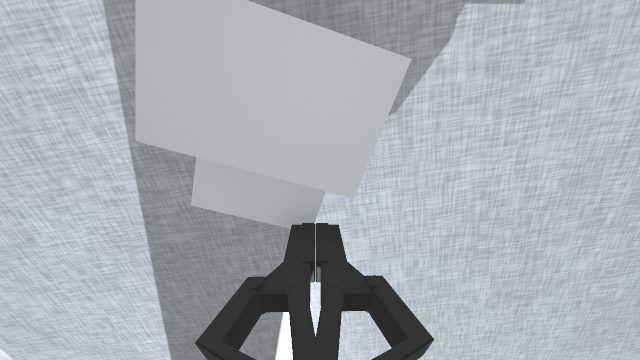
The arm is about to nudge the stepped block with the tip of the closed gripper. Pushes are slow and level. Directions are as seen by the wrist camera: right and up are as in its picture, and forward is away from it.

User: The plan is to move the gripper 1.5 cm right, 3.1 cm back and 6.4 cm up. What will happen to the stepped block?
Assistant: It slides, and turns counterclockwise by about 35° (seen from above).

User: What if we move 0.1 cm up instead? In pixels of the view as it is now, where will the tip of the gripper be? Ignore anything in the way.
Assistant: (315, 231)
